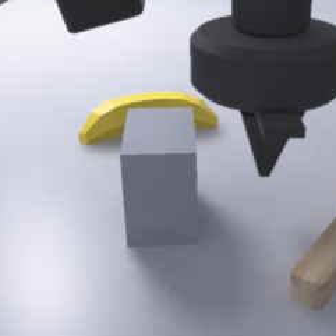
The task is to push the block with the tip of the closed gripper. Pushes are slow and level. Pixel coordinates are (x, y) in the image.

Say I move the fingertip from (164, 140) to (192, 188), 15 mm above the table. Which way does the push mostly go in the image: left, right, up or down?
down

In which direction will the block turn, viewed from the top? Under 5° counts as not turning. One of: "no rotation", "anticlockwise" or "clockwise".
clockwise
